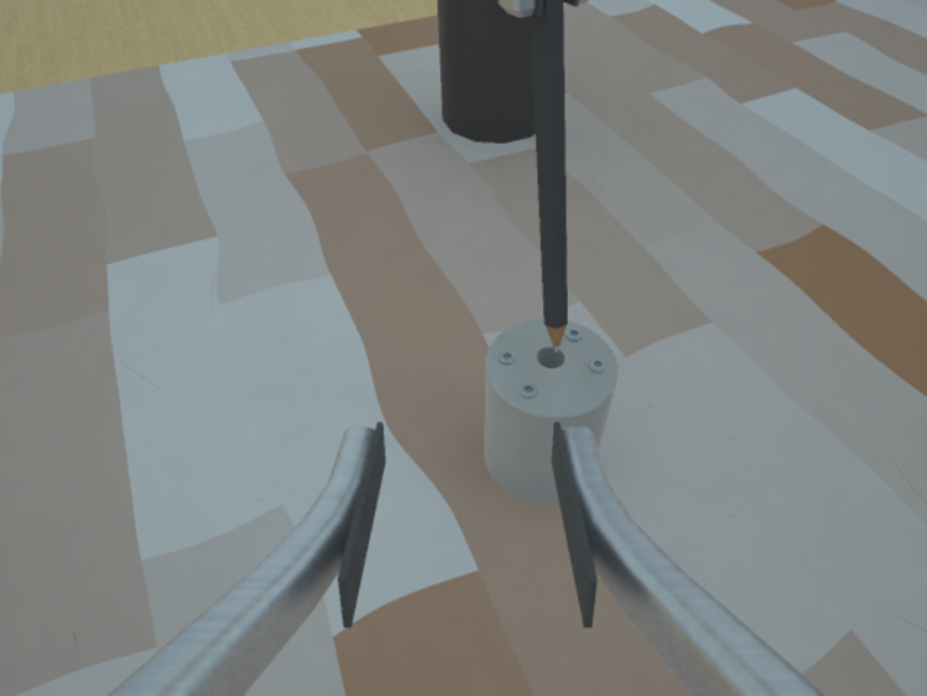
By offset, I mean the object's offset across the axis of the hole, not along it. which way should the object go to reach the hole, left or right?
left
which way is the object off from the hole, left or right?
right
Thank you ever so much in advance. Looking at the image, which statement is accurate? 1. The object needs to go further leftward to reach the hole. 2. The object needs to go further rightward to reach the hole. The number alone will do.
1
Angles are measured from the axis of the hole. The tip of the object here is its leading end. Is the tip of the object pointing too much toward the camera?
Yes
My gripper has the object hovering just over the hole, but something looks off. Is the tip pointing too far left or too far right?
Too far right.
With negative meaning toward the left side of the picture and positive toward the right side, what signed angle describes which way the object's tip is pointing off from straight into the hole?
+7.3°
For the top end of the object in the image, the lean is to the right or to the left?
left
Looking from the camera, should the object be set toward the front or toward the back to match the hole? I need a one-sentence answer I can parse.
It should be set toward the front.
